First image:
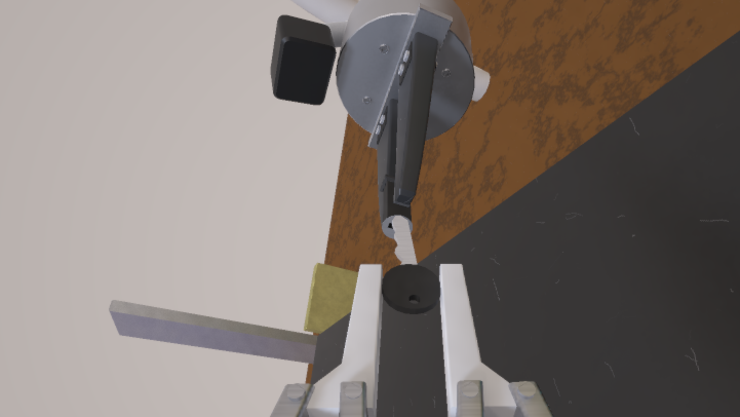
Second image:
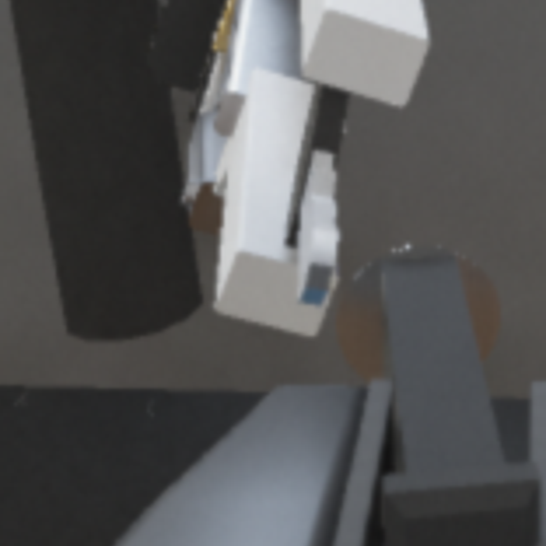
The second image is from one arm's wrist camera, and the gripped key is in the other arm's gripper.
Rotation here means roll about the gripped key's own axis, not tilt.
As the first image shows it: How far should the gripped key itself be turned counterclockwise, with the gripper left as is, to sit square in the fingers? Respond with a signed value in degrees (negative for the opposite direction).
7
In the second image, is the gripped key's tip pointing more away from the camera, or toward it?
Toward
